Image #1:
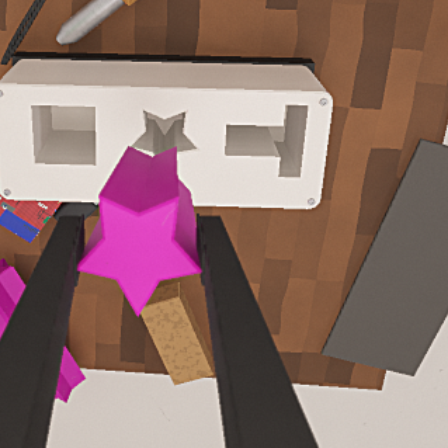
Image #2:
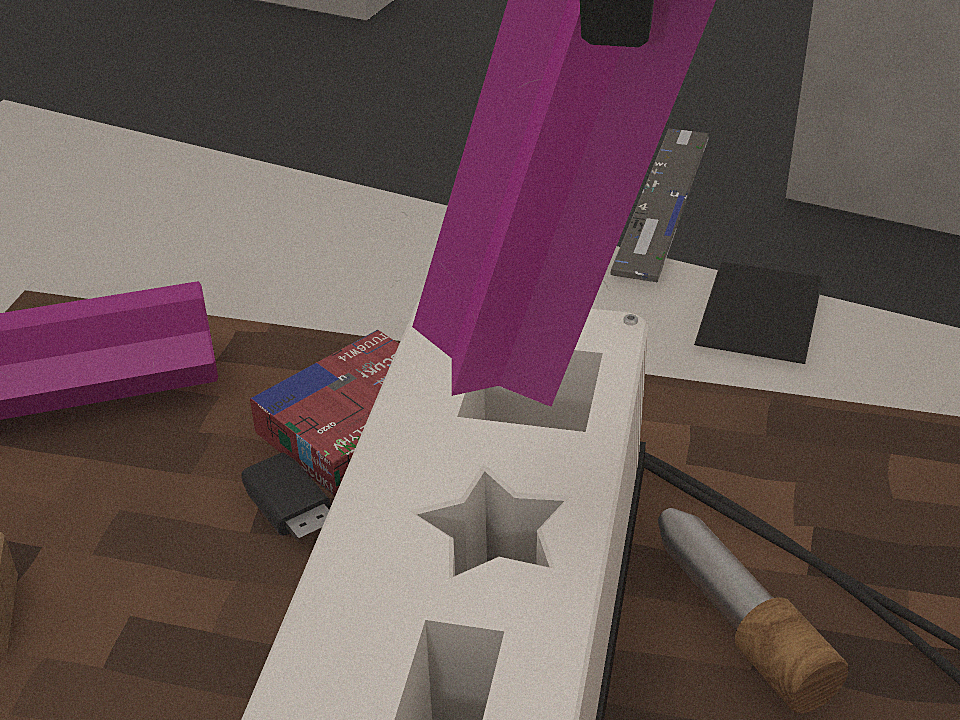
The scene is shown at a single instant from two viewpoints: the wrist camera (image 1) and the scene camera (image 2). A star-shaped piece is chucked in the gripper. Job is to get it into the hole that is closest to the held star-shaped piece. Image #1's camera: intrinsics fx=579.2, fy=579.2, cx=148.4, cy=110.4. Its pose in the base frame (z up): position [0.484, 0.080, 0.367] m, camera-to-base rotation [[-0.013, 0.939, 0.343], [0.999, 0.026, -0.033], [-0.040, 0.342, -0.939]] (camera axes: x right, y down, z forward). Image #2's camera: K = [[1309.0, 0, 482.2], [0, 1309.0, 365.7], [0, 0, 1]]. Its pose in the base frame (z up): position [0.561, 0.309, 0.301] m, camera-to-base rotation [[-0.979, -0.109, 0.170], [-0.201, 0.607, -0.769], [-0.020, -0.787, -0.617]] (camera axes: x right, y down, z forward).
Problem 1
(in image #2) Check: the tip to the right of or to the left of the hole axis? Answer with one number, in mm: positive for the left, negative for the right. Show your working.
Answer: Tip at (492, 356), hole at (493, 522)
Gap along the axis ≈ 49.0 mm
Pushed straight in, it lands at (495, 508)
Its miss has a component of 1.8 px to the right
Scale that way ≈ 3.94 px/mm
Offset = 1.8 / 3.94 = 0.5 mm
Answer: -0.5
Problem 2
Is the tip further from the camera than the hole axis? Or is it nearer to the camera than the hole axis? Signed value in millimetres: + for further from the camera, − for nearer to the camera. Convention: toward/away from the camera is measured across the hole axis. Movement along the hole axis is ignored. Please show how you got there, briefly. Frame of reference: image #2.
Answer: Image #2: tip at (492, 356), hole at (493, 522)
Image #1: tip at (152, 178), hole at (163, 138)
Let g be the gap along the axis, d the offset away from image #2's camera, and s the offset to the right in image #2
s ≈ 0.4 mm
In image #2 it looks 38.2 mm out along the axis: 0.71 g + 0.71 d = 38.2
In image #1 it looks -5.0 mm across the axis (right is positive): -0.98 d - 0.22 s = -5.0
Solving: g = 48.8 mm, d = 5.0 mm
Answer: 5.0
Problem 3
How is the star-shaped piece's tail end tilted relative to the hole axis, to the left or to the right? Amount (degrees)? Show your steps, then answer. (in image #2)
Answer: Tip at (492, 356)
50 mm back along its center line: (554, 179)
If it were straight, that would be at (488, 166)
The difference has a component of 65.5 px to the right
At about 4.8 px/mm, that's 65.5 / 4.8 = 13.6 mm
Its tail end leans asin(13.6 / 50) = 16° that way, so its tip points to the left
Answer: 16 deg right
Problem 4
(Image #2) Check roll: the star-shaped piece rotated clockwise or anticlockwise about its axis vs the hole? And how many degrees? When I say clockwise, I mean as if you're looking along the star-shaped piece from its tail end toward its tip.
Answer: 1 deg anticlockwise
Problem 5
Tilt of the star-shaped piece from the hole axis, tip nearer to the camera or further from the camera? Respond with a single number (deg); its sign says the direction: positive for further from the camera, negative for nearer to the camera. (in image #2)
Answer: 3
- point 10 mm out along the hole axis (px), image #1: (163, 145)
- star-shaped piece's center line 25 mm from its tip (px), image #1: (150, 188)
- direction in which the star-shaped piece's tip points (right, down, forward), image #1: [0.04, -0.07, 1.00]
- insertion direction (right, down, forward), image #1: [0.04, -0.34, 0.94]
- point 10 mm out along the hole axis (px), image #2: (493, 493)
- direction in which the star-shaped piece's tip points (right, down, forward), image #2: [-0.25, 0.73, 0.63]
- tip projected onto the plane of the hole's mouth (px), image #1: (155, 139)
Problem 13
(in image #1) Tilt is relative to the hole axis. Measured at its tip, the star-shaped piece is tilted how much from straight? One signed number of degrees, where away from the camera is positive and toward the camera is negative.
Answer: +16°
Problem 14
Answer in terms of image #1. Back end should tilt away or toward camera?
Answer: away
